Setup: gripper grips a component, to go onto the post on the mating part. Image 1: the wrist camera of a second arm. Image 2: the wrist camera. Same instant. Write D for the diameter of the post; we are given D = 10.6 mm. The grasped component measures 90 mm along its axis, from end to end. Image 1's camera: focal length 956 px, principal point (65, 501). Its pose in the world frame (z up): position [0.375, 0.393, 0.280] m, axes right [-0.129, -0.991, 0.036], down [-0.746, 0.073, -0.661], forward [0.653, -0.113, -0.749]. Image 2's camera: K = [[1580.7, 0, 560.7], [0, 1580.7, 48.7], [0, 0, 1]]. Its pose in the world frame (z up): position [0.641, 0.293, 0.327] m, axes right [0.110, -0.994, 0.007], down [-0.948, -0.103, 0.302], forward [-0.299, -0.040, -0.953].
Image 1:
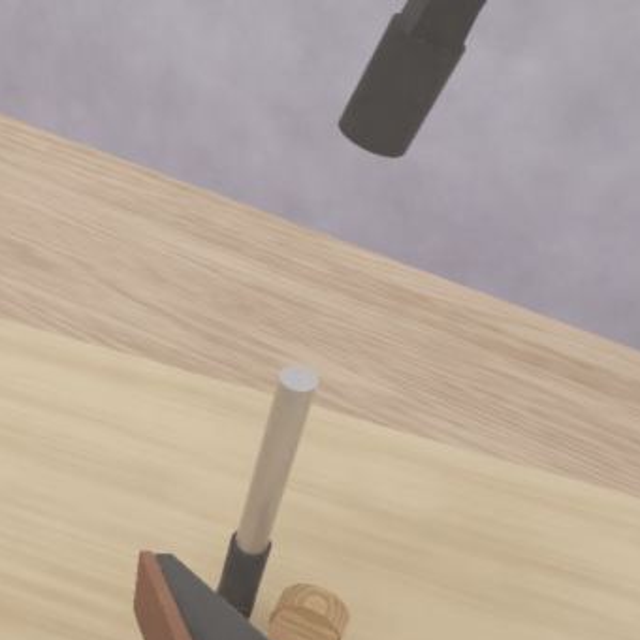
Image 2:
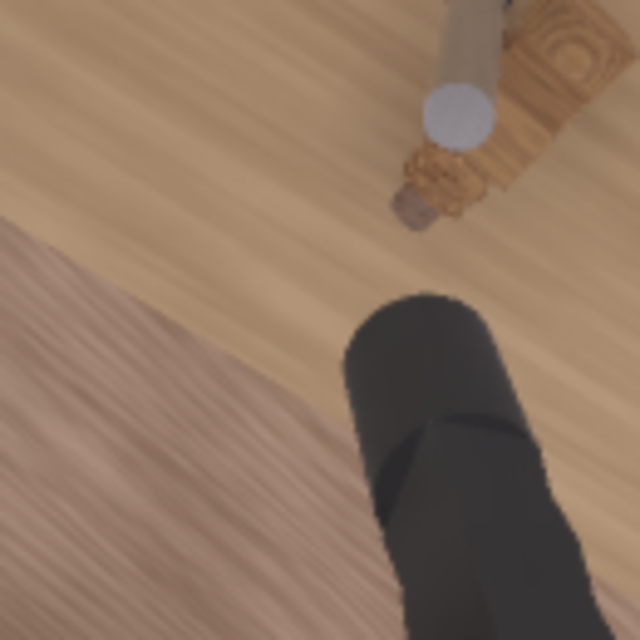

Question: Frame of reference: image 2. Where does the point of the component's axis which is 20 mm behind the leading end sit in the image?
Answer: (454, 471)
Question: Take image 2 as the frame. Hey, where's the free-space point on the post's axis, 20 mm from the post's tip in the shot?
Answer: (450, 168)
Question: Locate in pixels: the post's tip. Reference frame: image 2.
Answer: (458, 117)
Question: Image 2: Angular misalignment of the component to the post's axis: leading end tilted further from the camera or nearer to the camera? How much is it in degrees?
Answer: 0°
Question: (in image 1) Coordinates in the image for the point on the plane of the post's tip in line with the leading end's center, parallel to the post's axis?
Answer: (300, 382)
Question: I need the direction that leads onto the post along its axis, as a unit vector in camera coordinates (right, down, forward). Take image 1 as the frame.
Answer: [-0.04, 0.66, 0.75]
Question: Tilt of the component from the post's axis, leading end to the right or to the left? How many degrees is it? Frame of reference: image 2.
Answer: Left, 14°
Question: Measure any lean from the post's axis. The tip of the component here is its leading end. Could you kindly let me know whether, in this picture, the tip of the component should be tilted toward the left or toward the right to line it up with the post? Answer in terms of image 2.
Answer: The tip should be tilted toward the right.
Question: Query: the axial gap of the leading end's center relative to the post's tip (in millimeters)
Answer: 70 mm
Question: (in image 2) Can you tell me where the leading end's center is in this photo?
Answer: (419, 360)
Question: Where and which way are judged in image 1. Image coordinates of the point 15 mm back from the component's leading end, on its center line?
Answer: (408, 70)
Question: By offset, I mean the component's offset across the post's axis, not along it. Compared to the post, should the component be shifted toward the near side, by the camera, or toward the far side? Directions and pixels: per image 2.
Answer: Toward the near side, 2 mm.
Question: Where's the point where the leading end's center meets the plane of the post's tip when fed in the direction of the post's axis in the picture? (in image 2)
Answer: (457, 127)
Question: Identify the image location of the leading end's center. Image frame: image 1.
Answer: (371, 137)
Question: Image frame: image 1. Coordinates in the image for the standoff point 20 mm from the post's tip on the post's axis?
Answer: (315, 319)
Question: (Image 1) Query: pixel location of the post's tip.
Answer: (298, 378)
